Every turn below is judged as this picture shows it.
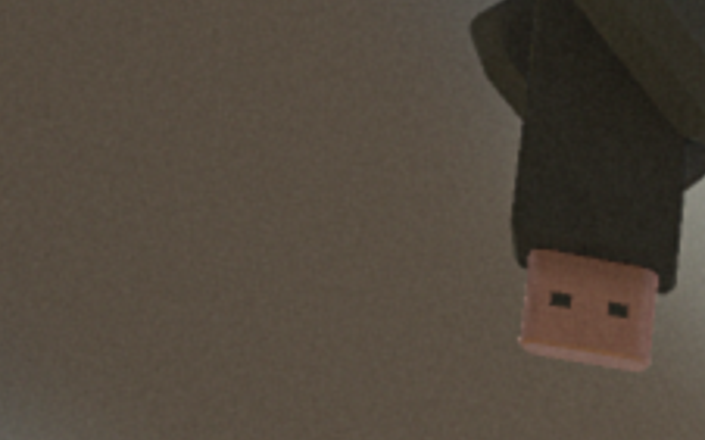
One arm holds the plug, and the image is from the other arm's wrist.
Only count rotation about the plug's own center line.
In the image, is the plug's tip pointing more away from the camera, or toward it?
Toward
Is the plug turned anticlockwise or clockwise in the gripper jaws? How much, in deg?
Anticlockwise, 26°
